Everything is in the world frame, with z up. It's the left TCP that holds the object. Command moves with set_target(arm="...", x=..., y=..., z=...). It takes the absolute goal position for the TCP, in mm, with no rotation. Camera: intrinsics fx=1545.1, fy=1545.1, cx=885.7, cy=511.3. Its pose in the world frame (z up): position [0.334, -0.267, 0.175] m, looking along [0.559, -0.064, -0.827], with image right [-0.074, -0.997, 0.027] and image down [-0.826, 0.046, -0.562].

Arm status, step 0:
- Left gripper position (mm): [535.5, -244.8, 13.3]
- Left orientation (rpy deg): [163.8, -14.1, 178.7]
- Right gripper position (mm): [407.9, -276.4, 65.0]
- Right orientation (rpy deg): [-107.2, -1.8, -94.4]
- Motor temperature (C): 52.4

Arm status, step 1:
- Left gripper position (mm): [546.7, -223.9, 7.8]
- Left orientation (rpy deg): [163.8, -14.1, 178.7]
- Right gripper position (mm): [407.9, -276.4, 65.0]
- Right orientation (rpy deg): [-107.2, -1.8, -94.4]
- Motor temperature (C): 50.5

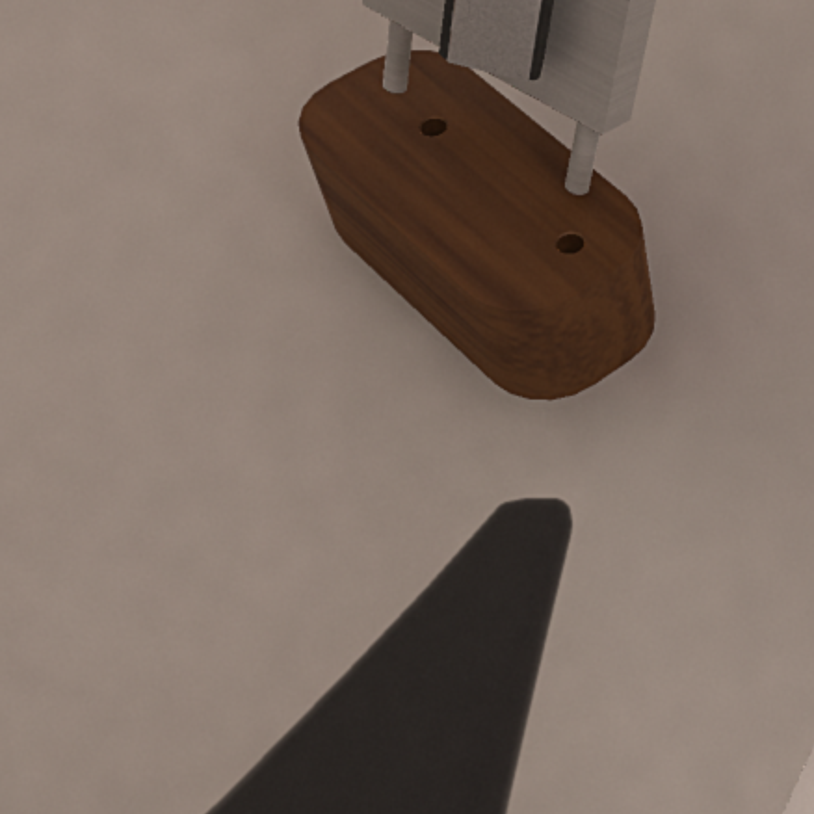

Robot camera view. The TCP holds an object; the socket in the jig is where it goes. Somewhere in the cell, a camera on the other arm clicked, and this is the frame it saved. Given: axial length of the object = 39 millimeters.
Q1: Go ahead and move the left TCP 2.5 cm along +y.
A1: set_target(arm="left", x=546.7, y=-198.9, z=7.8)

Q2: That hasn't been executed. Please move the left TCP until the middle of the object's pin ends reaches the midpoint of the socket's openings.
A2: set_target(arm="left", x=539.0, y=-226.6, z=4.9)
